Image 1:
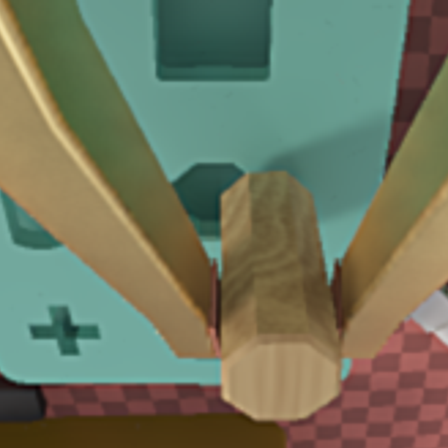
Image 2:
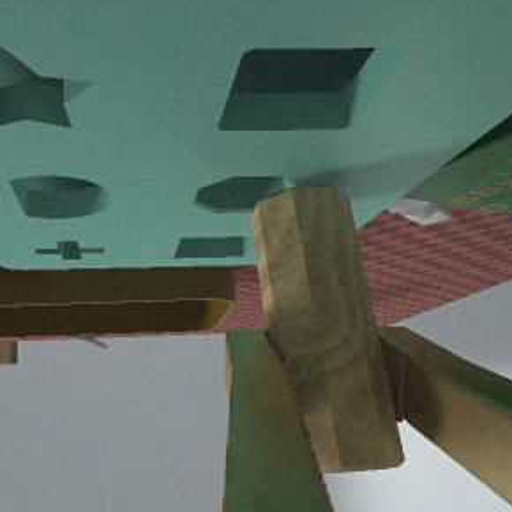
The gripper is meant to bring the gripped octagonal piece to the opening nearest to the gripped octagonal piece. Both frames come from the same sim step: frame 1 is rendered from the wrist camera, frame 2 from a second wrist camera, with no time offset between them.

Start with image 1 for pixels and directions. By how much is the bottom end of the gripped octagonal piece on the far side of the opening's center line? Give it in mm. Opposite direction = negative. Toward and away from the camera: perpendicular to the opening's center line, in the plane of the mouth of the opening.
-1.0

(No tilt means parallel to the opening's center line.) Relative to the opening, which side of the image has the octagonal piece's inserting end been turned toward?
Left

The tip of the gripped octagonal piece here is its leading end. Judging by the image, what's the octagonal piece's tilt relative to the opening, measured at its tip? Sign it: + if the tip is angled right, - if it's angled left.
-2°

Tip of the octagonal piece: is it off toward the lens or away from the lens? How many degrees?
Away from the lens, 5°

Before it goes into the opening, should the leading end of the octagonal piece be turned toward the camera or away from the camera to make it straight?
toward

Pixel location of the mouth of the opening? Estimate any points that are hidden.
(215, 203)

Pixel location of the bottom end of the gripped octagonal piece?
(266, 207)

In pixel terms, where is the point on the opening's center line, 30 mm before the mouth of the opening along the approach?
(208, 283)

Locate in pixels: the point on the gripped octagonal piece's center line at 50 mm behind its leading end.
(278, 341)

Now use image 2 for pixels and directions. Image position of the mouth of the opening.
(244, 196)

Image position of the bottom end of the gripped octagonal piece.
(297, 203)

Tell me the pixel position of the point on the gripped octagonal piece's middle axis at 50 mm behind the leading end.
(335, 413)

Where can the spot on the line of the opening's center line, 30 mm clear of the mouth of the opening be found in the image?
(254, 317)

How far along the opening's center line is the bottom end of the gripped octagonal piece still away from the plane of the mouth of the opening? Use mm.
2.4 mm

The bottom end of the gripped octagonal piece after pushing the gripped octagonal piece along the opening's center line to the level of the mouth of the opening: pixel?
(296, 194)

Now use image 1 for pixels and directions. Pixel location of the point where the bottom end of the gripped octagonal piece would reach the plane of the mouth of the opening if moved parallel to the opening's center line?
(266, 202)
